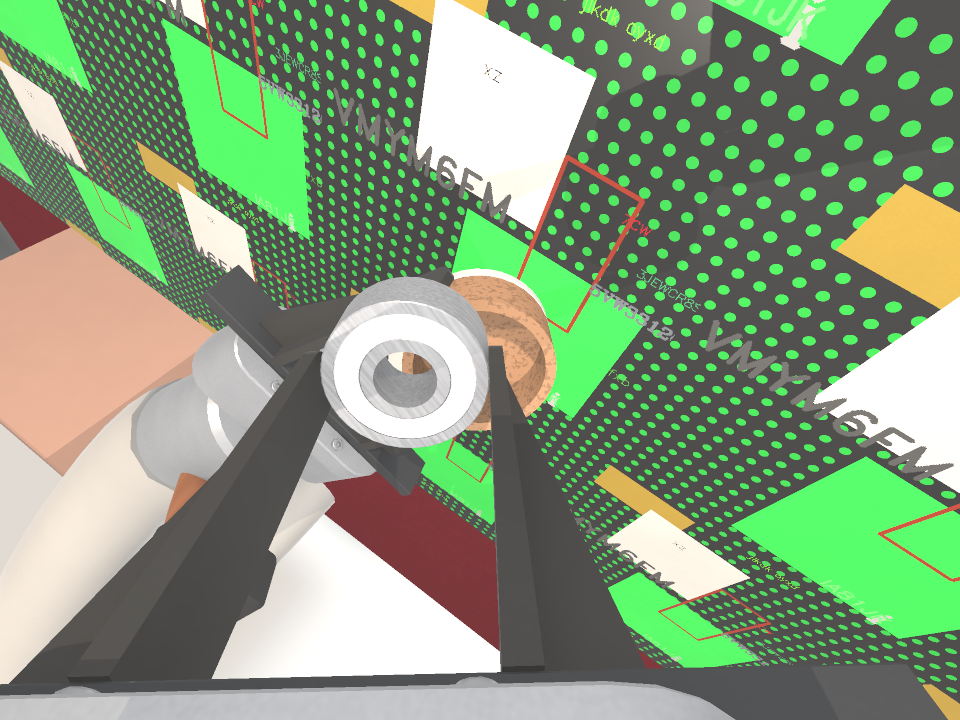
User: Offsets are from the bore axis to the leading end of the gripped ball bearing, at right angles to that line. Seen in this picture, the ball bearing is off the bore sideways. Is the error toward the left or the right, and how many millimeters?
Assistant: Toward the left, 19 mm

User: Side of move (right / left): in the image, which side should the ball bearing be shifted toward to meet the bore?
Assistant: Right

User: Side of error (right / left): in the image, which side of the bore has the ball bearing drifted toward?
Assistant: Left

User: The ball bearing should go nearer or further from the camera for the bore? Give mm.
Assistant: Further, 13 mm.

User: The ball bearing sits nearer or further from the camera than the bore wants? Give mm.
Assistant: Nearer, 13 mm.

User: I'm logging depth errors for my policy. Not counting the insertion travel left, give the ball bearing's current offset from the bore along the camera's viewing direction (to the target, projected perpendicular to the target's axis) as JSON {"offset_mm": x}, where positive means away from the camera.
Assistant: {"offset_mm": -13}

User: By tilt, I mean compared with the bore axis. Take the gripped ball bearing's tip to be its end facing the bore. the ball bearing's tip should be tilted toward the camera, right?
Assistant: yes

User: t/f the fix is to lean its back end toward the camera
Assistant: false
